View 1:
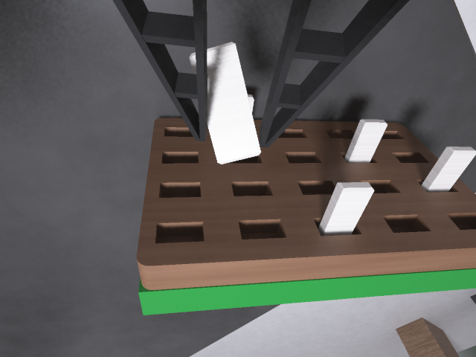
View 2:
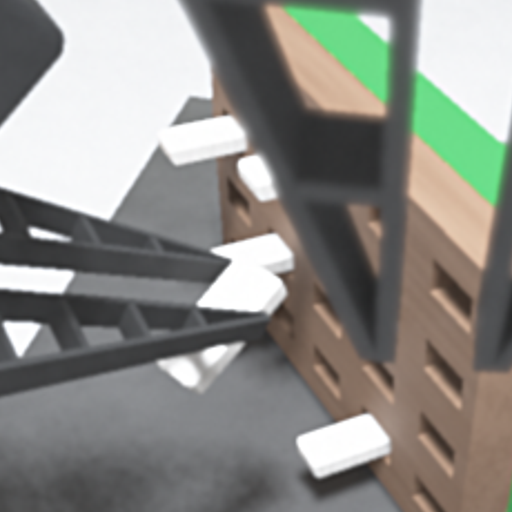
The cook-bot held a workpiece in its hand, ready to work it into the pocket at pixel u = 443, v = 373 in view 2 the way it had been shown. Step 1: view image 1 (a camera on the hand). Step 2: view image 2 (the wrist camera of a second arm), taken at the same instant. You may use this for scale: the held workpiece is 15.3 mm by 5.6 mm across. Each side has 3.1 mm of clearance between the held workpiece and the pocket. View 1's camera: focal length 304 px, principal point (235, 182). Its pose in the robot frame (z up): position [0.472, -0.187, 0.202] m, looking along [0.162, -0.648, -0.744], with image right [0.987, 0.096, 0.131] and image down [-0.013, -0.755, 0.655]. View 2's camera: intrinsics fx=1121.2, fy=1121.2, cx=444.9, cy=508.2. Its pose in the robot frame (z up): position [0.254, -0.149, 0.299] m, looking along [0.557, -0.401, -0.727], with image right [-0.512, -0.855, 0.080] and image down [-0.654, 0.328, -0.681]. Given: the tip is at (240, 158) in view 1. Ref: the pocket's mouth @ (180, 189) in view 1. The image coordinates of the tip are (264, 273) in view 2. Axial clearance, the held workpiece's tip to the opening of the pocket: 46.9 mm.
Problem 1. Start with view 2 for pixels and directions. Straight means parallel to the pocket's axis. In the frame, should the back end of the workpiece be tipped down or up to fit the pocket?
up
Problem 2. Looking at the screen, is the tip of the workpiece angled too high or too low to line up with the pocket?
Too high
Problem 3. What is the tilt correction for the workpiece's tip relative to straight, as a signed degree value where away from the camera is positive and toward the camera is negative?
+8°
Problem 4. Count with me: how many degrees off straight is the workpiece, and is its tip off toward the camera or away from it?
8 degrees, toward the camera.
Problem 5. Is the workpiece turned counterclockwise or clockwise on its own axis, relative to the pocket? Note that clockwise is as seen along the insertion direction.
clockwise
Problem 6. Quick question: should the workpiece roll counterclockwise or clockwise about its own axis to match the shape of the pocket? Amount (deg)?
counterclockwise, 9°
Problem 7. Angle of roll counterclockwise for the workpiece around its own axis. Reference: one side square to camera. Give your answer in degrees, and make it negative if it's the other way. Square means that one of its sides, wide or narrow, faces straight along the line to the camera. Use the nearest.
+35
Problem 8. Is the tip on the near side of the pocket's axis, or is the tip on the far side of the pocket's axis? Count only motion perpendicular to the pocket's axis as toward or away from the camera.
near side
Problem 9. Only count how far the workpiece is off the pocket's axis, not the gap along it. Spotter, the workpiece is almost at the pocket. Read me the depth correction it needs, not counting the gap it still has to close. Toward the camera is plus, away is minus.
-7 mm
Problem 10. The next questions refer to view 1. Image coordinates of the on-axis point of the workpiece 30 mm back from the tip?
(218, 71)
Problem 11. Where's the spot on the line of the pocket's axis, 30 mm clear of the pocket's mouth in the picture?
(179, 142)
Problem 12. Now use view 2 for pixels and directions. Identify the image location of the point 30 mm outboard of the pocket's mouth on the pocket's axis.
(354, 402)
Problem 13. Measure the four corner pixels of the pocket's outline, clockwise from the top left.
(426, 338), (463, 380), (460, 410), (424, 368)
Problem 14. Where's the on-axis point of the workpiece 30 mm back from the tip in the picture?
(193, 356)
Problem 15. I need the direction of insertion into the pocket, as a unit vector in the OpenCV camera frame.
[0.86, -0.33, 0.40]
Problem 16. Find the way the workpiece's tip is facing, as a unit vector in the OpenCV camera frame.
[0.62, -0.78, 0.14]
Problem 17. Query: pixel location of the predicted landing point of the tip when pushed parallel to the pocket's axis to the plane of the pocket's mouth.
(414, 233)
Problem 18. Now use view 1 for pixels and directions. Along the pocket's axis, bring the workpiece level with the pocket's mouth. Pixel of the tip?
(229, 242)
